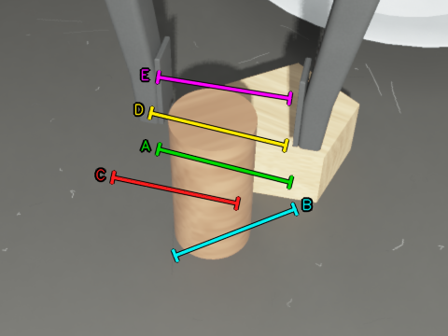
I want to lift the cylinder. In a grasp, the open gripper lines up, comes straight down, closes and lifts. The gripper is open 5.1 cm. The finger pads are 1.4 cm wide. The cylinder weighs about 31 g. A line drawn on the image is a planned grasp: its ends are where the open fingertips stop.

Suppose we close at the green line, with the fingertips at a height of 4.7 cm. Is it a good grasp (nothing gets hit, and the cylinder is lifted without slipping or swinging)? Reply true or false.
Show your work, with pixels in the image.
Open fingertips: (158, 149) and (290, 182)
Way in: clear.
The fingers overlap it by 1.8 cm from their tips.
Width at the pads: 3.1 cm
Once gripped, the pads press on it head-on.
Weight: about 31 g
Center of mass: (212, 177), 0.5 cm horizontally from the middle of where it's gripped
The pads can hold that.
Answer: true
